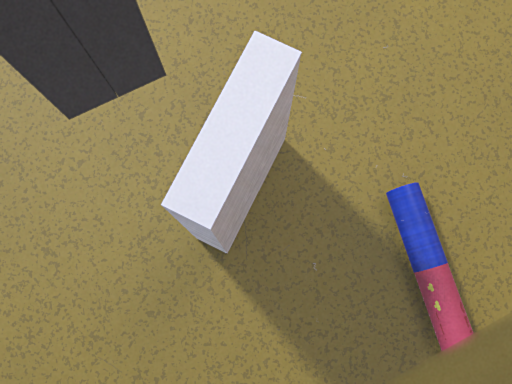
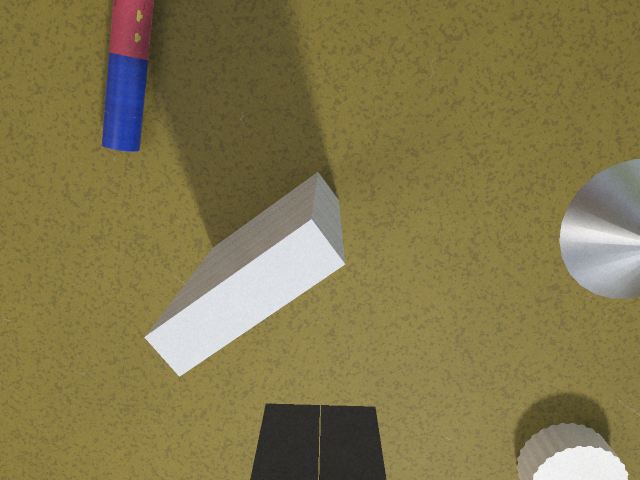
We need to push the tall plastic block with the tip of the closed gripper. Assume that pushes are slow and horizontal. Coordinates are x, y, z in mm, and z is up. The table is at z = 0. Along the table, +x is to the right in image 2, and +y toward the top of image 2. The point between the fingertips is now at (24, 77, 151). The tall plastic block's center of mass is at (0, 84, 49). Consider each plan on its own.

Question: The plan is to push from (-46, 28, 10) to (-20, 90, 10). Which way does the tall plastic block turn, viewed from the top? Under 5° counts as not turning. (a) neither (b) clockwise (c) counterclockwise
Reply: b

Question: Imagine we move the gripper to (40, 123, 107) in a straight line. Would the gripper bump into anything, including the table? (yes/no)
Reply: no
